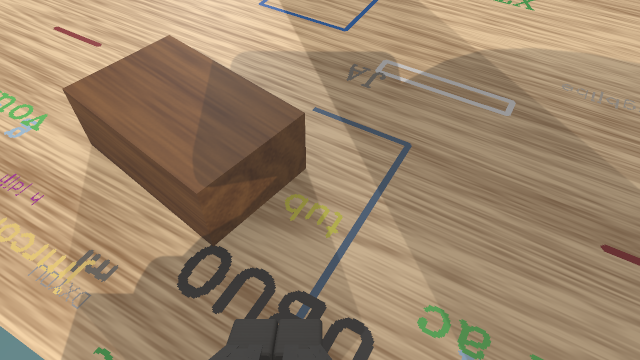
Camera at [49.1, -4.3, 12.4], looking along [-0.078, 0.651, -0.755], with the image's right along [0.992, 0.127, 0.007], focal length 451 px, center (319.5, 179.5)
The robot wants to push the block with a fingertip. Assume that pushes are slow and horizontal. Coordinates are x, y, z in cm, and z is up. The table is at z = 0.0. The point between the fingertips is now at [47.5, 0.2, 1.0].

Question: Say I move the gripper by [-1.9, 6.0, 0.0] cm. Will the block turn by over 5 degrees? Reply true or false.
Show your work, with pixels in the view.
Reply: The push goes from [278, 330] to [257, 157].
In the view, it goes mostly up.
The center of mass is at [189, 130]. Projected to the push's height, it's at [191, 137].
The push's line passes right of the center of mass.
Pushing up, right of the center of mass, turns it counterclockwise.
Answer: true

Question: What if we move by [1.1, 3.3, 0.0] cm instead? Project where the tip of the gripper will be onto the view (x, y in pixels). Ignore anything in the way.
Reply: [334, 231]

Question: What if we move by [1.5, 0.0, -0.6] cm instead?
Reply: [334, 346]
